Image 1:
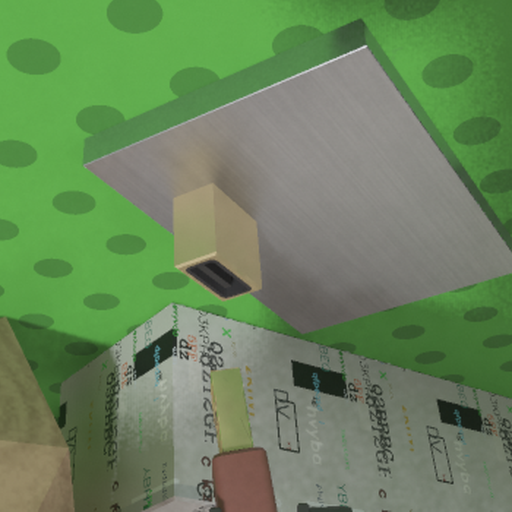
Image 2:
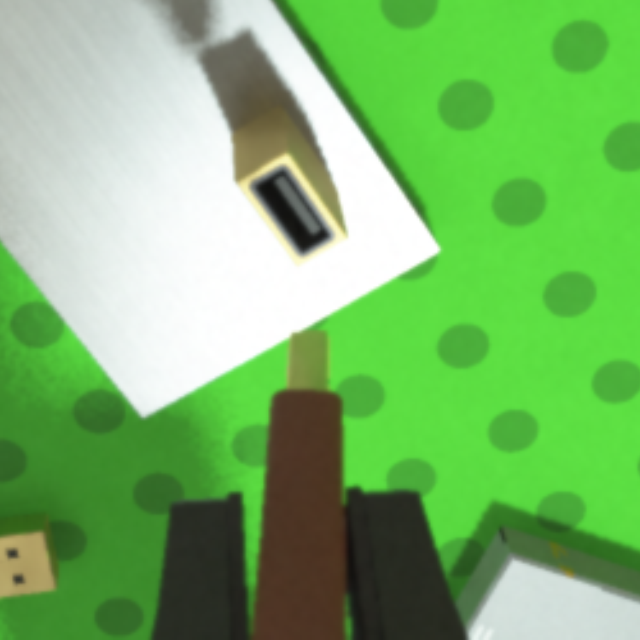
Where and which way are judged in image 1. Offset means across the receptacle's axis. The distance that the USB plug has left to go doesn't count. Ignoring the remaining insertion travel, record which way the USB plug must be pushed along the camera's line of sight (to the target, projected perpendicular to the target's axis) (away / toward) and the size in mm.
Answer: Away, 9 mm

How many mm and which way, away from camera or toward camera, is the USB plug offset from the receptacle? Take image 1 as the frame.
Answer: 9 mm toward the camera.

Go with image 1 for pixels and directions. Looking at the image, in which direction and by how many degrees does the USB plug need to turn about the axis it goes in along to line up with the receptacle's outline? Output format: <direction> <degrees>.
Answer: counterclockwise 31

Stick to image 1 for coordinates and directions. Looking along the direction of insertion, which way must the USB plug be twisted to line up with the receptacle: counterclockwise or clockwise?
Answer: counterclockwise

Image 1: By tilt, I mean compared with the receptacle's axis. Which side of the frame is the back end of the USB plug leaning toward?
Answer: Right
